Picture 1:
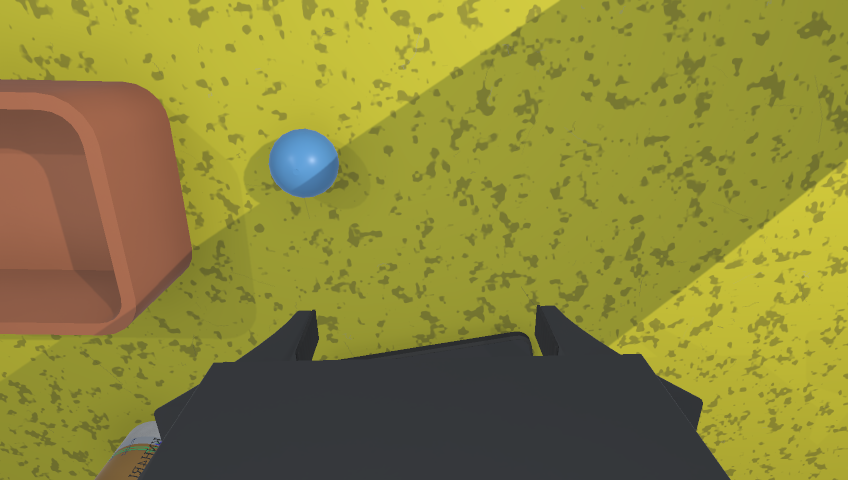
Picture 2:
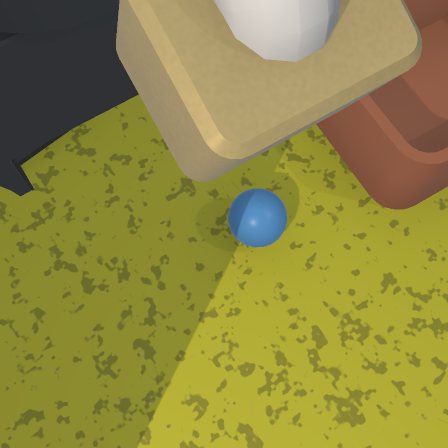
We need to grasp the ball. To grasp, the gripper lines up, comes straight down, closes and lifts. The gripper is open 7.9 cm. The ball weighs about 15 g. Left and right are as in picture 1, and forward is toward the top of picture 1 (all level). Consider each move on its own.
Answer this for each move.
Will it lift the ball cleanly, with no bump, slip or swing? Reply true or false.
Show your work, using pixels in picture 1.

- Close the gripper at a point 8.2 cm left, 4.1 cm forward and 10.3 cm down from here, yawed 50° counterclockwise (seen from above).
Open fingertips: [229, 205] and [310, 89]
Their height above the table: 2.0 cm
Way in: clear.
The fingers overlap it by 1.2 cm from their tips.
They only catch its edge, so the first finger pushes it aside.
Answer: false

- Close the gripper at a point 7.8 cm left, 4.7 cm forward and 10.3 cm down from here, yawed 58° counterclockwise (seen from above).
Open fingertips: [246, 202] and [308, 71]
Their height above the table: 2.0 cm
Way in: clear.
The fingers overlap it by 1.2 cm from their tips.
They meet a corner or a slope.
That's too steep for friction to hold.
Answer: false
